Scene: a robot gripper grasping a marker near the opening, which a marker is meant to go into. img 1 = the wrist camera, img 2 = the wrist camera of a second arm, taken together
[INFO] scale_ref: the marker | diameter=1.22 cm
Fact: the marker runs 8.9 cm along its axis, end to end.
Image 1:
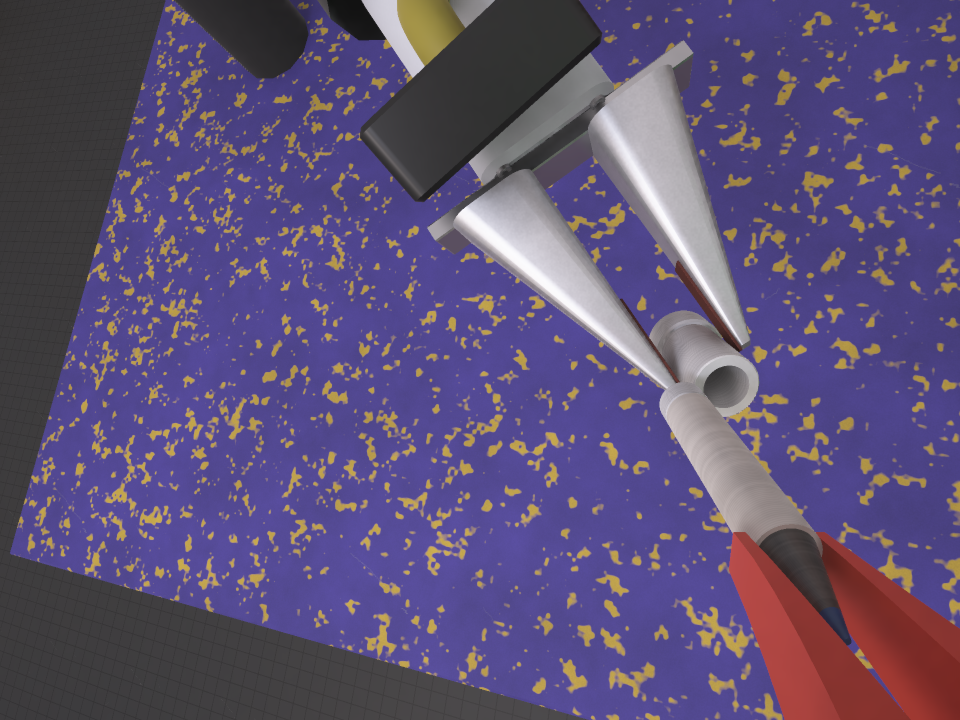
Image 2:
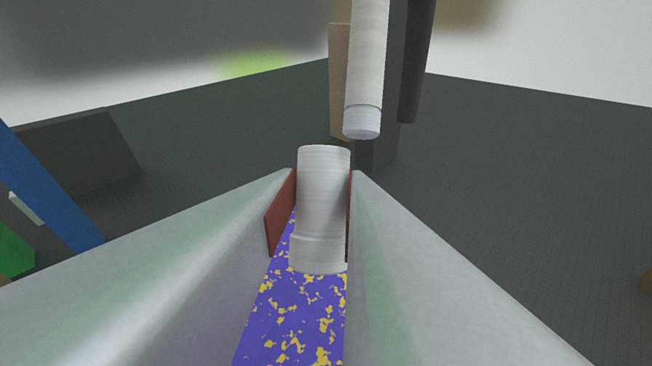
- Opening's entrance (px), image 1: [726, 387]
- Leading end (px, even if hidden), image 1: [681, 401]
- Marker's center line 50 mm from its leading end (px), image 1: [748, 498]
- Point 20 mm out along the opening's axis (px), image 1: [757, 417]
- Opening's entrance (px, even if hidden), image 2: [324, 149]
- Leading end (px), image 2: [360, 136]
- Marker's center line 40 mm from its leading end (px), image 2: [369, 15]
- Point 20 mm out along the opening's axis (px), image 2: [326, 94]
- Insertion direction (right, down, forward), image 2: [-0.04, 1.00, -0.02]
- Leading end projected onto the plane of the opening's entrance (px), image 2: [360, 147]
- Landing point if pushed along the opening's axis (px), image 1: [676, 396]
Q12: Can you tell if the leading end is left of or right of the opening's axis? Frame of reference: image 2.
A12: Right
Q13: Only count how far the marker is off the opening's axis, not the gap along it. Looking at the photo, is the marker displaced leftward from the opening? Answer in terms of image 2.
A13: No
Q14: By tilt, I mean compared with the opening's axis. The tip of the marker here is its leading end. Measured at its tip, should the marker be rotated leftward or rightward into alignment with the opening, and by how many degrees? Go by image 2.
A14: Rightward, 2°
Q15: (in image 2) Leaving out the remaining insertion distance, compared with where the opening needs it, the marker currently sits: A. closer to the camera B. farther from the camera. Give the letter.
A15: A
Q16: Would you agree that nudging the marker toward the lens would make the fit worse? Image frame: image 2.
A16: Yes
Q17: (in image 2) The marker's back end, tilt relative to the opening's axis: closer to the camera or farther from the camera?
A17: Closer
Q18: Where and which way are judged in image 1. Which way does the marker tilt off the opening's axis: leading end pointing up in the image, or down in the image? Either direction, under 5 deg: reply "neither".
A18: neither
